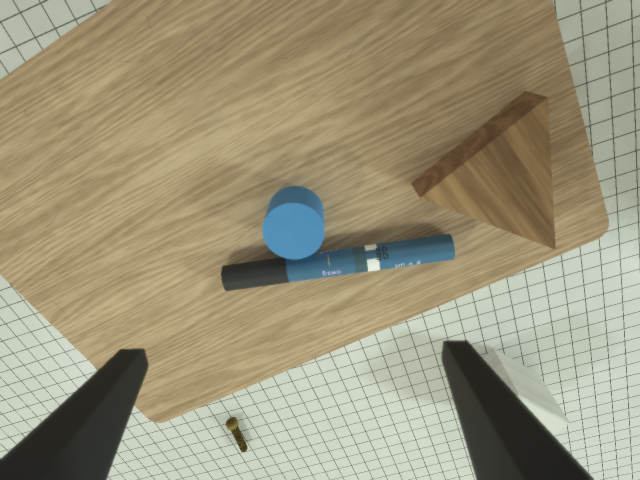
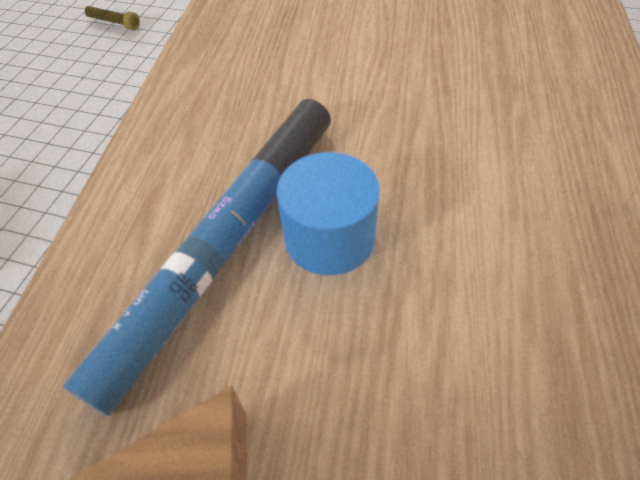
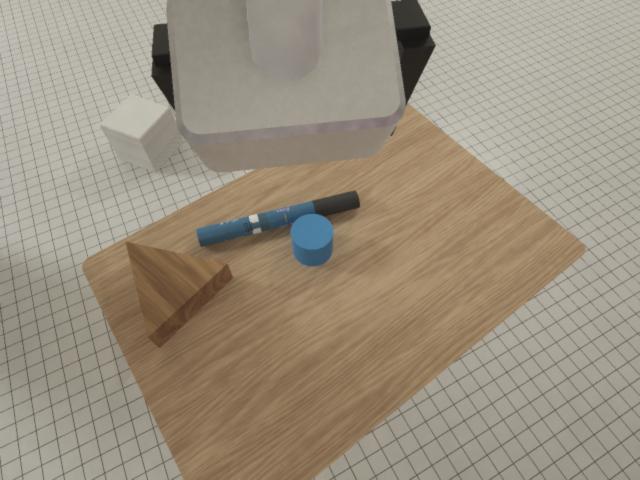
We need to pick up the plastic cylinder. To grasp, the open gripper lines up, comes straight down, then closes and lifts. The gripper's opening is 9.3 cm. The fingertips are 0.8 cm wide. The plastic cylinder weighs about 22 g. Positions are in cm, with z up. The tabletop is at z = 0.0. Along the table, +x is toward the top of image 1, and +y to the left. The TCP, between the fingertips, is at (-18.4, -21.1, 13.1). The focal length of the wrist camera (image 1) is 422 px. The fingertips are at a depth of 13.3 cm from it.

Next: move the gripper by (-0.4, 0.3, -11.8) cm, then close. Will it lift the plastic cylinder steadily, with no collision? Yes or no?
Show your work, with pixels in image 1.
Open fingertips: (217, 219) and (380, 215)
Their height above the table: 1.4 cm
Way in: clear.
The fingers overlap it by 1.4 cm from their tips.
Width at the pads: 3.3 cm
Once gripped, the pads press on it head-on.
Weight: about 22 g
Center of mass: (294, 221), 0.3 cm horizontally from the middle of where it's gripped
The pads can hold that.
Answer: Yes

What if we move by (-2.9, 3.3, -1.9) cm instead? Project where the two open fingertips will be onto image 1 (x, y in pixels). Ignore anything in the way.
(93, 380) and (334, 374)

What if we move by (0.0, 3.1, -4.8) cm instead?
(114, 277) and (337, 271)

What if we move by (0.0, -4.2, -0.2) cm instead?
(281, 352) and (574, 344)

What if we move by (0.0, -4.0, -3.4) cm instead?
(281, 295) and (521, 288)

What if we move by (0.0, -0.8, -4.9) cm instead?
(207, 275) and (429, 269)

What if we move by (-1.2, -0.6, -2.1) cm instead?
(189, 341) and (439, 335)

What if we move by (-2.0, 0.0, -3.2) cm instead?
(183, 340) and (414, 334)
